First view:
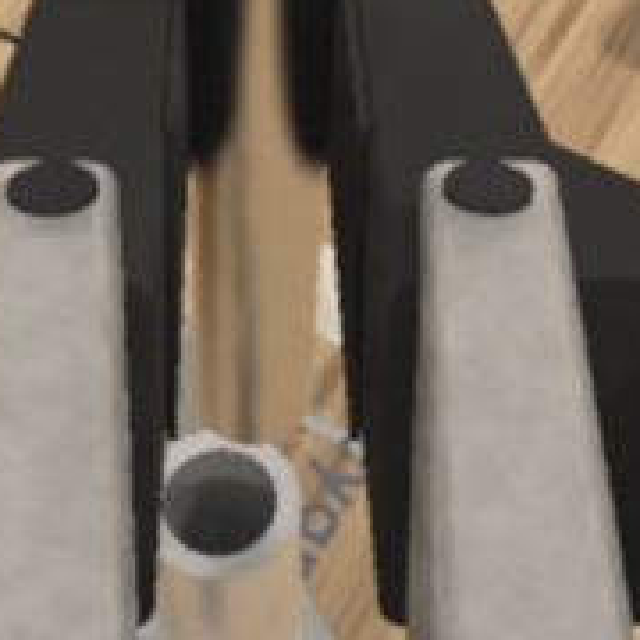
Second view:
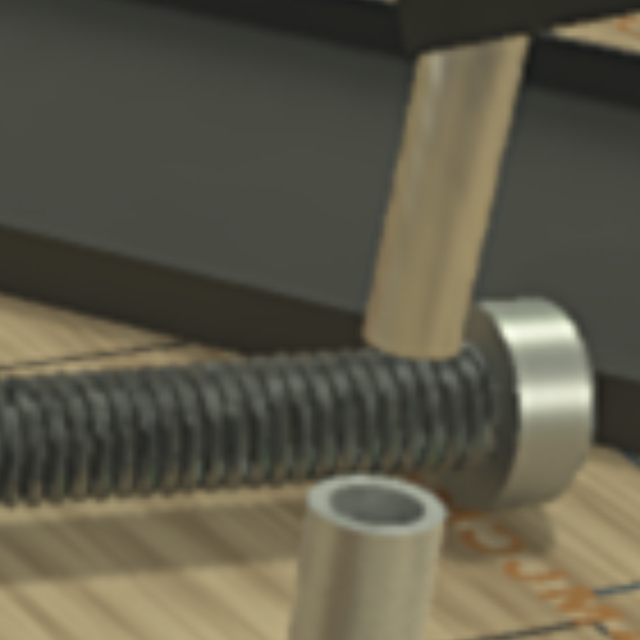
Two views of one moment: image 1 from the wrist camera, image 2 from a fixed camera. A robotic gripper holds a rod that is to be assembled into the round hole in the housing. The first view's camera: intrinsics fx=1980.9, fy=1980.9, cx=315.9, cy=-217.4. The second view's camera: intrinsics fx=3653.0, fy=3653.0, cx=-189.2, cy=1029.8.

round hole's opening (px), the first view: x=219, y=501
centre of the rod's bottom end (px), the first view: x=252, y=391
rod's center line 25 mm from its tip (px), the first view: x=256, y=225
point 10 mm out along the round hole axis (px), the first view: x=215, y=443
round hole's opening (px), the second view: x=376, y=505
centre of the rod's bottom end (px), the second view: x=410, y=340
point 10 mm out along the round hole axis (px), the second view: x=390, y=418
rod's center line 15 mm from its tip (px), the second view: x=440, y=203
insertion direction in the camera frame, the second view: [-0.06, 0.84, 0.54]
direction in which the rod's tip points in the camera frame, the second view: [-0.11, 0.84, 0.53]
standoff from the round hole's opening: 17.5 mm
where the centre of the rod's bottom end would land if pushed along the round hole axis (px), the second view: x=386, y=493
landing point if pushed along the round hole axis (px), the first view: x=257, y=495

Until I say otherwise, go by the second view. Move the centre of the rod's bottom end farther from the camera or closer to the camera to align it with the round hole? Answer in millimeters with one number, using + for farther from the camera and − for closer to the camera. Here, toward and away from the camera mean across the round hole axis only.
-3.4

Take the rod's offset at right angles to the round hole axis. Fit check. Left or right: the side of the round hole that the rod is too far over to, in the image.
Right
